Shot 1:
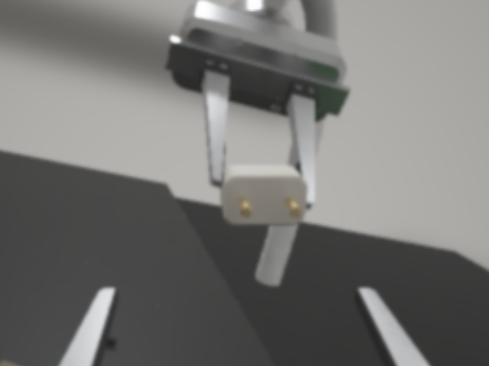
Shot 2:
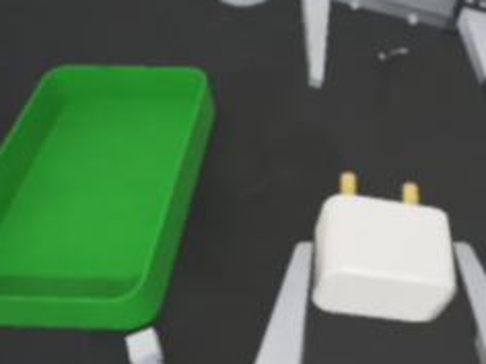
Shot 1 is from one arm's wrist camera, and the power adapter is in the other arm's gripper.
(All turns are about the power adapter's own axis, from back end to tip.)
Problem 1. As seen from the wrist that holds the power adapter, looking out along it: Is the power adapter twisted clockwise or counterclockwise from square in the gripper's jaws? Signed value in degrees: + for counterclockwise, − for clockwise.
-14

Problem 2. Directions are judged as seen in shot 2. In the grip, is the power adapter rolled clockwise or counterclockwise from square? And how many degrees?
14° clockwise

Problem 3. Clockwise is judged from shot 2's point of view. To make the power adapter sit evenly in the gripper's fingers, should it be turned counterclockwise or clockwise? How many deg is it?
14° counterclockwise

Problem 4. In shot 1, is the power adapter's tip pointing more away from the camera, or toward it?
toward

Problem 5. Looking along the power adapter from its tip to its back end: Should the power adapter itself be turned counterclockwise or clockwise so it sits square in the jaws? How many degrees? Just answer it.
14° clockwise
